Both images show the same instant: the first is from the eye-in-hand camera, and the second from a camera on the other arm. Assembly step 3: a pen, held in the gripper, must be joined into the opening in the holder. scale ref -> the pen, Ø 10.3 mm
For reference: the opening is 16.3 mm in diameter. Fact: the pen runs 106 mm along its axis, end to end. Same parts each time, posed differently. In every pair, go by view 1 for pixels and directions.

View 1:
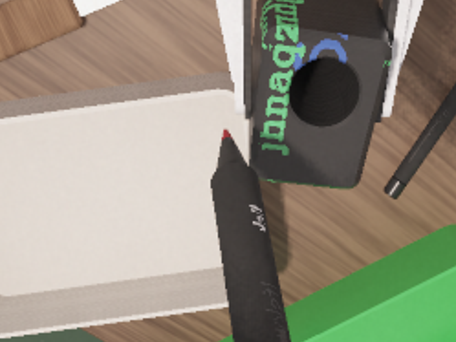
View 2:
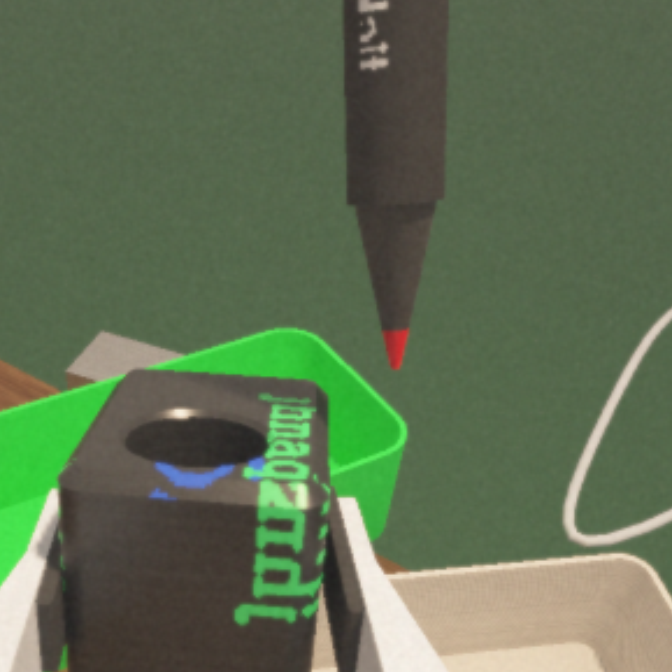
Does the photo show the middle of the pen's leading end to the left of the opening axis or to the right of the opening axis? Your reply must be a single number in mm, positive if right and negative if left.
-22.8
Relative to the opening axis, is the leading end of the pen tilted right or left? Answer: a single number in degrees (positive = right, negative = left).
-6
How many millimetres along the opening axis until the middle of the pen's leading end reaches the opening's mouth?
7.2 mm

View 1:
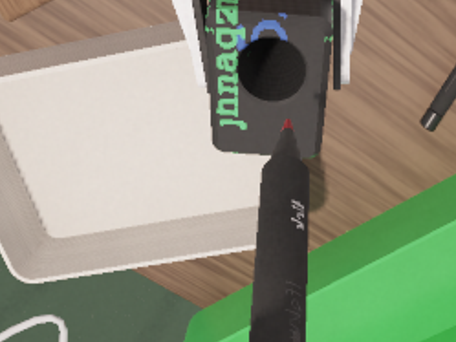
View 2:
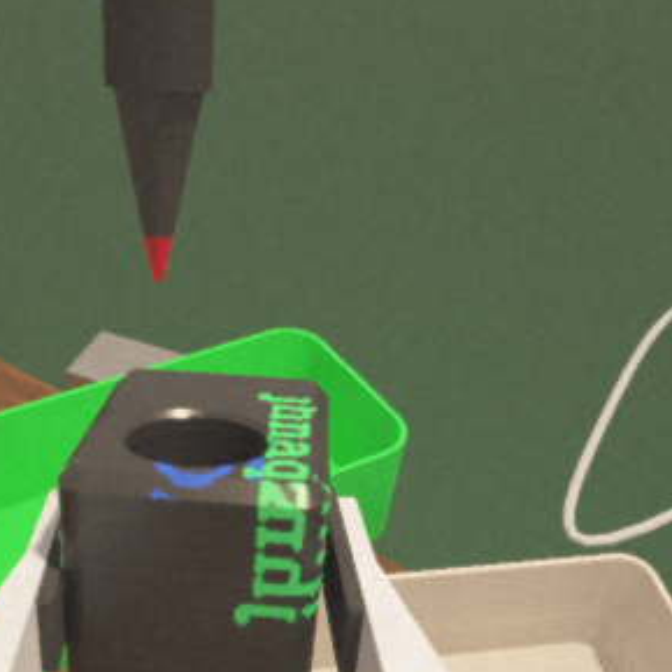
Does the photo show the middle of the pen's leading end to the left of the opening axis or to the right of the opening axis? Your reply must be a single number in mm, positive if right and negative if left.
4.5
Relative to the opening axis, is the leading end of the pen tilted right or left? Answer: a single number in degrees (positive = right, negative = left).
0
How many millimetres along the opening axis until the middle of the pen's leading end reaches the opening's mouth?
17.0 mm

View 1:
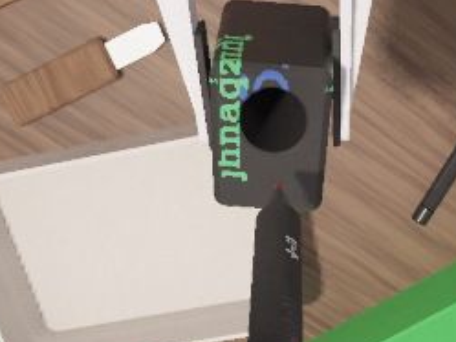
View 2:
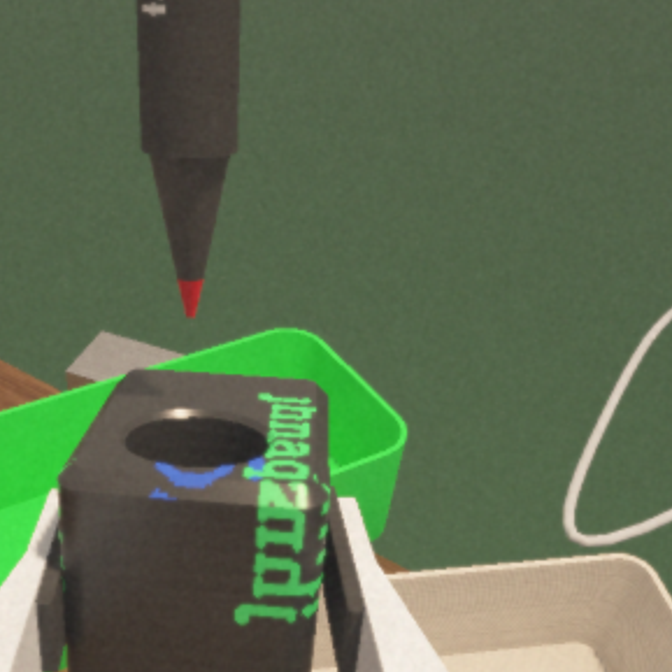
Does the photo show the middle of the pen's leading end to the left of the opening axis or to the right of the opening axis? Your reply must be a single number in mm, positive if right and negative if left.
2.5
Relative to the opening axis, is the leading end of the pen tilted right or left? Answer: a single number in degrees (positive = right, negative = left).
-1
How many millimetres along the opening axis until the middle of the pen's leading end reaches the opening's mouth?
11.0 mm

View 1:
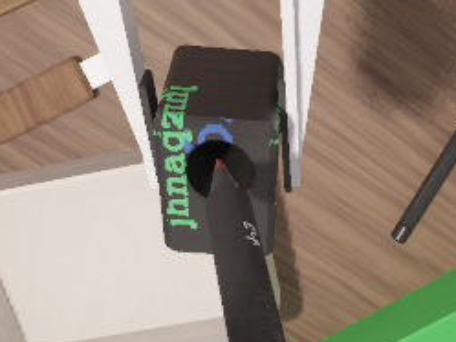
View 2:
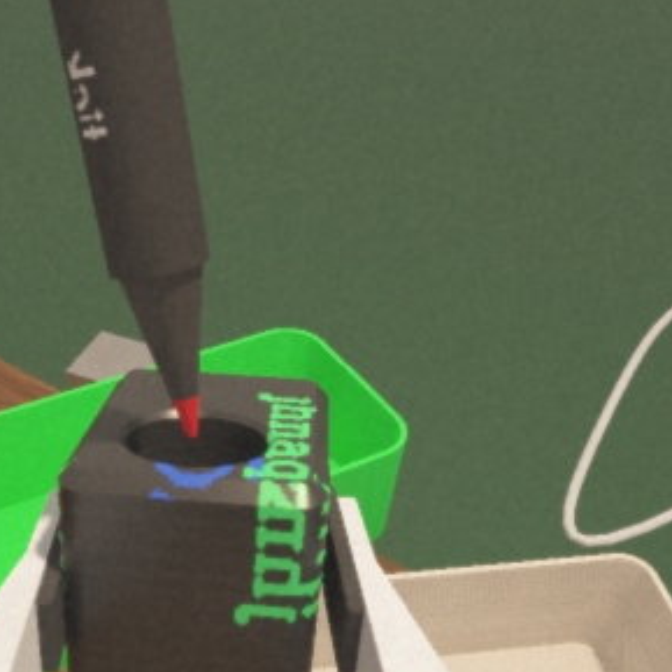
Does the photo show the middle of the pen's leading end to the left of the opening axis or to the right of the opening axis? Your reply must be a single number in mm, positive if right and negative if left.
-0.6
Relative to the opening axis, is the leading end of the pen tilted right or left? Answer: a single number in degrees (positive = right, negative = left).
-12
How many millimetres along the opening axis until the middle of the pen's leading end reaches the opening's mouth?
1.7 mm
